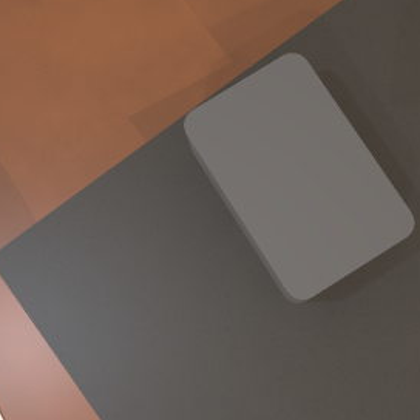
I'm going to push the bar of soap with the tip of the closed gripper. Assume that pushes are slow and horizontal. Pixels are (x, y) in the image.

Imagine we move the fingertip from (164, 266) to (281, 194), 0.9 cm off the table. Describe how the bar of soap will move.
It slides along with almost no turn.
